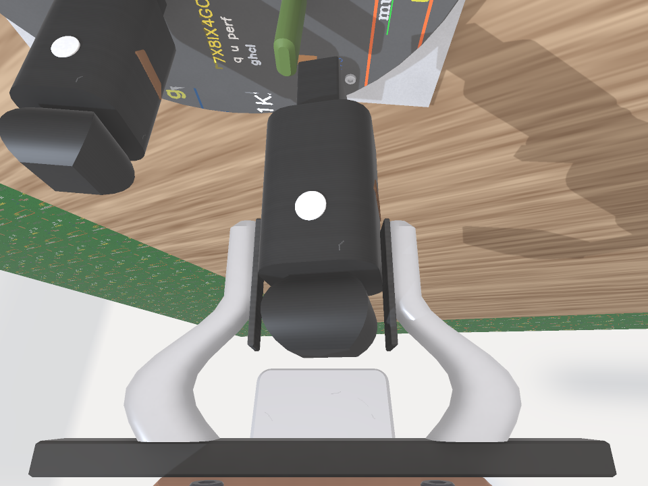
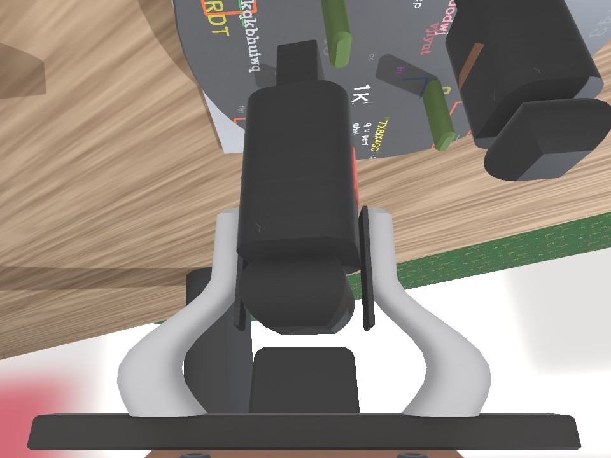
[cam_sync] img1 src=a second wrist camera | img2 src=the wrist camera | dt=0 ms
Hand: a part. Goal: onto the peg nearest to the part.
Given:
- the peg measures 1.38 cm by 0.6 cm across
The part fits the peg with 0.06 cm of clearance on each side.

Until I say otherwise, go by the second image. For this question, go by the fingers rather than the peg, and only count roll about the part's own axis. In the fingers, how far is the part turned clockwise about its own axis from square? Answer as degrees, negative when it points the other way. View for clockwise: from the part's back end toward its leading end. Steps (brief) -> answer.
Across its leading end, its midline runs from [284, 70] to [322, 64]
Square in the fingers, that would run from [284, 67] to [322, 67]
So it's rolled about 11° counterclockwise
Answer: -11
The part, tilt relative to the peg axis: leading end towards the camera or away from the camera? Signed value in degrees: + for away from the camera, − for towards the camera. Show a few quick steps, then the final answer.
Leading end at [303, 67]
50 mm back along its center line: [302, 225]
If it were straight, that would be at [321, 225]
The difference has a component of 1.5 px towards the camera
At about 1.58 px/mm, that's 1.5 / 1.58 = 0.9 mm
Its back end leans asin(0.9 / 50) = 1° that way, so its leading end points away from the camera
Answer: 1
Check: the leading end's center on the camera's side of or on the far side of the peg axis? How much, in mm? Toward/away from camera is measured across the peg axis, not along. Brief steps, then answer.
The second image: leading end at [303, 67], peg at [341, 54]
The first image: leading end at [324, 83], peg at [284, 62]
Let g be the gap along the axis, d the offset away from the second image's camera, and s the offset to the right in the second image
s ≈ -11.6 mm
In the second image it looks 1.1 mm out along the axis: 0.71 g + 0.7 d + 0.04 s = 1.1
In the first image it looks 3.1 mm out along the axis: 0.71 g - 0.66 d + 0.25 s = 3.1
Solving: g = 5.4 mm, d = -3.3 mm
Answer: 3.3 mm to the camera's side
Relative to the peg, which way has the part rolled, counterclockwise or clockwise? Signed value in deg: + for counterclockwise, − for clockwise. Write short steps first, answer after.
Across its leading end, its midline runs from [284, 70] to [322, 64]
Matched to the peg, that would run from [284, 67] to [322, 67]
So it's rolled about 11° counterclockwise
Answer: 11
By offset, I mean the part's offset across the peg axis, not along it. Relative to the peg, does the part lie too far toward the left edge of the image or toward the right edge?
It lies too far toward the left edge.
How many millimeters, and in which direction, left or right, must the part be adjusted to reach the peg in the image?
11.6 mm, right
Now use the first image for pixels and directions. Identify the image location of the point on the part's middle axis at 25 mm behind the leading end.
[324, 158]
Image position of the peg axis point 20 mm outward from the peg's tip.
[275, 118]
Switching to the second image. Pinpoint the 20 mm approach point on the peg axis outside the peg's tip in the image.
[350, 108]
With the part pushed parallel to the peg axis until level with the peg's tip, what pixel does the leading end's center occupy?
[301, 53]
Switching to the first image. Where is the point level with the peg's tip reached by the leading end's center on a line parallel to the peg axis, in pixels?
[326, 69]
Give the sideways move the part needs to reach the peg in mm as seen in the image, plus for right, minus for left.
-12.1 mm
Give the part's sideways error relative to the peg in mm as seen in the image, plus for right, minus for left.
+12.1 mm
